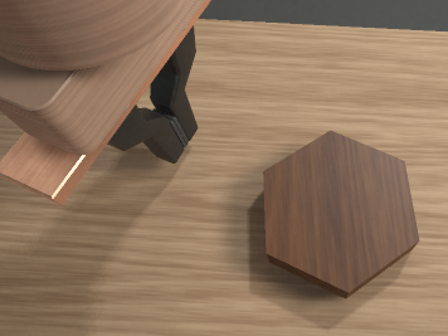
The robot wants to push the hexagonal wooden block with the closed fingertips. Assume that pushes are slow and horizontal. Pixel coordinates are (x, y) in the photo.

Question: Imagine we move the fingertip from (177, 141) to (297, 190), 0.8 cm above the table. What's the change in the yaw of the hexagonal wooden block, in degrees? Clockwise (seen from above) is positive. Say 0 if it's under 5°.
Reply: 0
